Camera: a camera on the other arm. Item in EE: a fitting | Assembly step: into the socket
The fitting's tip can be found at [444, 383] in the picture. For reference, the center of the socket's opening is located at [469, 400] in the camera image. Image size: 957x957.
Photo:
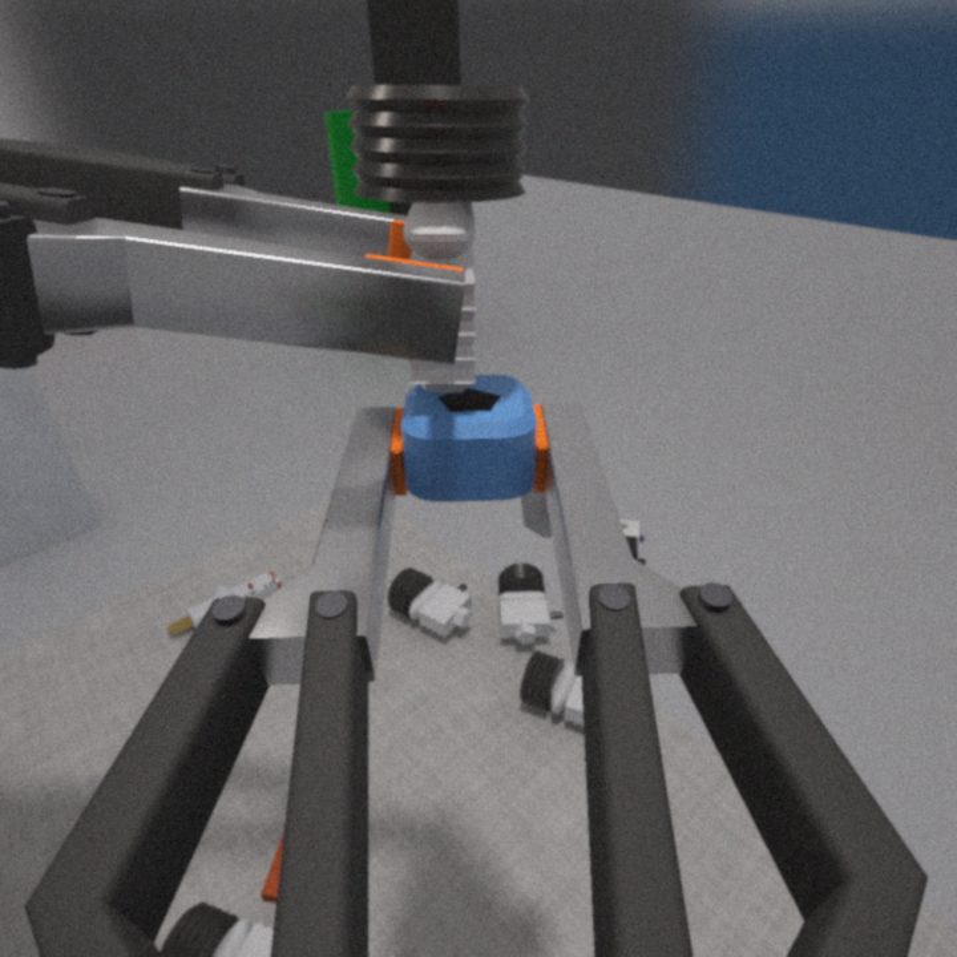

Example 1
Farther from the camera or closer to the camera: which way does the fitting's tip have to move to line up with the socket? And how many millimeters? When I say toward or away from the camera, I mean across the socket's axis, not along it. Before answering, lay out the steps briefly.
Tip at [444, 383], socket at [469, 400]
Gap along the axis ≈ 0.8 mm
Pushed straight in, it lands at [445, 386]
Its miss has a component of 14.2 px farther from the camera
Scale that way ≈ 1.81 px/mm
Offset = 14.2 / 1.81 = 7.8 mm
Answer: closer, 7.8 mm

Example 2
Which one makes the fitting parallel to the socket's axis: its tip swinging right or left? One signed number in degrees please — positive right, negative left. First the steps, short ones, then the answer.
Tip at [444, 383]
50 mm back along its center line: [438, 112]
If it were straight, that would be at [433, 112]
The difference has a component of 5.4 px right
At about 5.78 px/mm, that's 5.4 / 5.78 = 0.9 mm
Its rear end leans asin(0.9 / 50) = 1° that way, so its tip points left
Answer: 1

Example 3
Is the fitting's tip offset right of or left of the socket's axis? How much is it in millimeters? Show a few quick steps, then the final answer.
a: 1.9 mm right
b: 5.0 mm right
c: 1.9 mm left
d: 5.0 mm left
Tip at [444, 383], socket at [469, 400]
Gap along the axis ≈ 0.8 mm
Pushed straight in, it lands at [445, 386]
Its miss has a component of 24.1 px left
Scale that way ≈ 4.81 px/mm
Offset = 24.1 / 4.81 = 5.0 mm
Answer: d
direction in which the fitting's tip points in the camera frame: [-0.01, 0.86, 0.51]
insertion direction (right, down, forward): [0.01, 0.87, 0.49]
